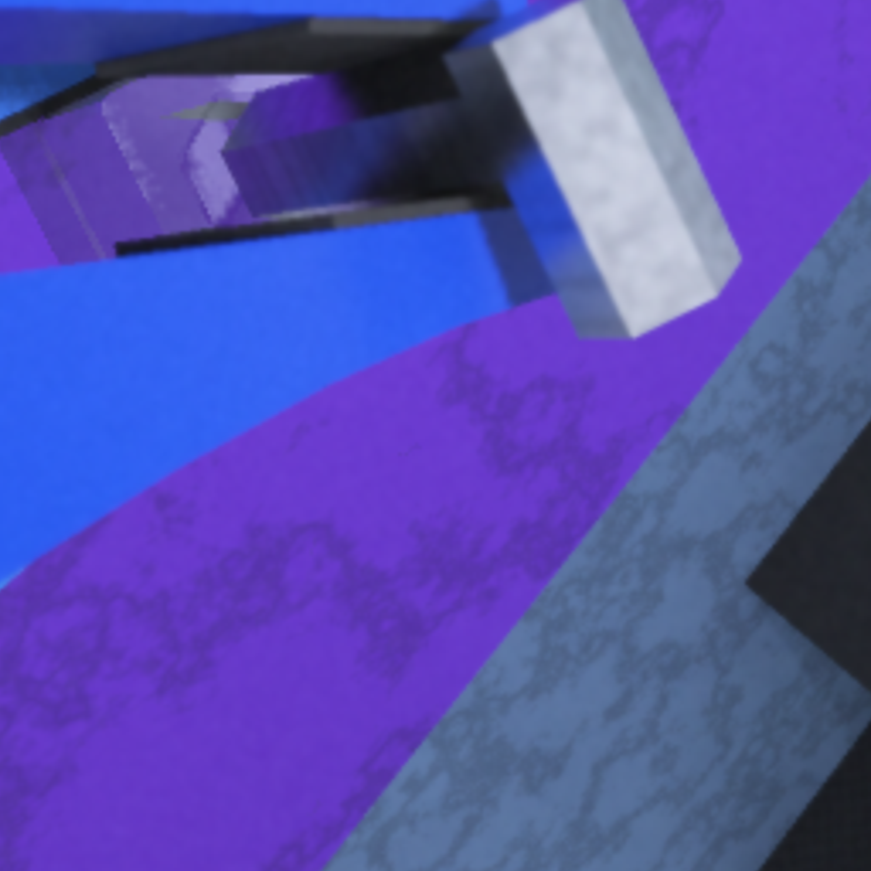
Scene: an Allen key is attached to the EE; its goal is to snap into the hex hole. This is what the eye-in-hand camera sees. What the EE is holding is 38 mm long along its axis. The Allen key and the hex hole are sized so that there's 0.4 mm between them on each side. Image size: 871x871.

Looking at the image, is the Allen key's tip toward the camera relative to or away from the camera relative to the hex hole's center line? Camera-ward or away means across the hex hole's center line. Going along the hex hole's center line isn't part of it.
toward
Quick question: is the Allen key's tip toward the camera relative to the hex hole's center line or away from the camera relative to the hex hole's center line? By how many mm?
2.7 mm toward
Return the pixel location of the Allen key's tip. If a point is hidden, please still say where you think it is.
(284, 157)
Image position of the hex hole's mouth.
(254, 164)
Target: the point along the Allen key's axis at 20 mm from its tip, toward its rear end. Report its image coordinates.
(438, 125)
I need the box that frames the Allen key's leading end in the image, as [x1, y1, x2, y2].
[229, 102, 336, 211]
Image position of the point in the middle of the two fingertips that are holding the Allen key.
(445, 127)
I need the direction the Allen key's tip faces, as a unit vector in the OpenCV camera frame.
[-0.57, 0.13, 0.81]
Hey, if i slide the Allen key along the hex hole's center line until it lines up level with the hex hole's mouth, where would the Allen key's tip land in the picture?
(219, 170)
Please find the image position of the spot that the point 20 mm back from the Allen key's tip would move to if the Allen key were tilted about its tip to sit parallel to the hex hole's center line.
(438, 124)
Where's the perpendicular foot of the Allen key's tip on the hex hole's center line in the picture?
(320, 150)
